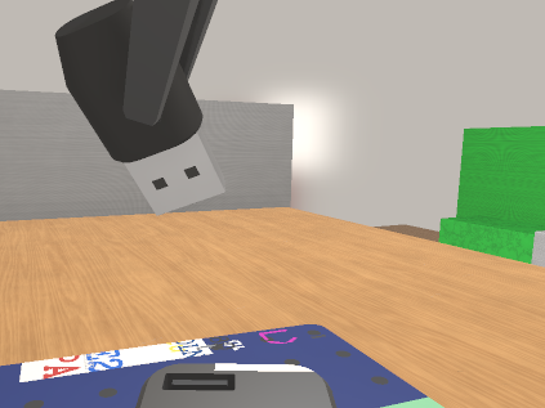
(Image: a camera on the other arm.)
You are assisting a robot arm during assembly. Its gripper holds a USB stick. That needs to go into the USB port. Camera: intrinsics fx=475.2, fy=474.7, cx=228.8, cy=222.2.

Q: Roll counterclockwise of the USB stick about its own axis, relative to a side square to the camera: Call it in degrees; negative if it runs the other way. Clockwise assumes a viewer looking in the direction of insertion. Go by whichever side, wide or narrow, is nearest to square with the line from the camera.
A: -16
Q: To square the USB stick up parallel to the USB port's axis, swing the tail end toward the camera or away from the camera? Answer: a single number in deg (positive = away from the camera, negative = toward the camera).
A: 23
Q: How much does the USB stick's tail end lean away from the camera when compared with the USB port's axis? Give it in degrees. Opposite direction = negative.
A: -23
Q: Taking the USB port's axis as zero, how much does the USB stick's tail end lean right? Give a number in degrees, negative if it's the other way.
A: -22
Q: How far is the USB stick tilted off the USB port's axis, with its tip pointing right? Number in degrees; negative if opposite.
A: 22
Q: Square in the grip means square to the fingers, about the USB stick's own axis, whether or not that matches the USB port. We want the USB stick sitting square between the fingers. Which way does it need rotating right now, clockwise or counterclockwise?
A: It needs rotating counterclockwise, by 5°.
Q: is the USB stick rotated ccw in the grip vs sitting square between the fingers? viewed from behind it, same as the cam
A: no
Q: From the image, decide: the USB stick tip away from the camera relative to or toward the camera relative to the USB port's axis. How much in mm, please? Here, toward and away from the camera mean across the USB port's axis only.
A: Away, 5 mm
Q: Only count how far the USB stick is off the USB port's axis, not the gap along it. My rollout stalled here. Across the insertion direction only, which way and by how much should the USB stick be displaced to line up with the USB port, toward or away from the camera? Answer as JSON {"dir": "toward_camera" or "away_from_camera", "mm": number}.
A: {"dir": "toward_camera", "mm": 5}
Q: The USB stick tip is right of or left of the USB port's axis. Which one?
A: Left
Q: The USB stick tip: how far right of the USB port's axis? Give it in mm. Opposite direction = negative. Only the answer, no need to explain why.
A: -1
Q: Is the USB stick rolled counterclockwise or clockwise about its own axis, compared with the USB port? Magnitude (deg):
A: Counterclockwise, 1°
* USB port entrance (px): x=199, y=381
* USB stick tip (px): x=190, y=196
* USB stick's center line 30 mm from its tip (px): x=93, y=17
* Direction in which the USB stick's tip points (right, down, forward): [0.35, 0.70, 0.62]
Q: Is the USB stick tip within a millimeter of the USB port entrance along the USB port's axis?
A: No
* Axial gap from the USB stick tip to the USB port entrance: 32 mm
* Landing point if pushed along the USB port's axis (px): x=194, y=366
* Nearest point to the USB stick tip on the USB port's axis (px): x=195, y=203
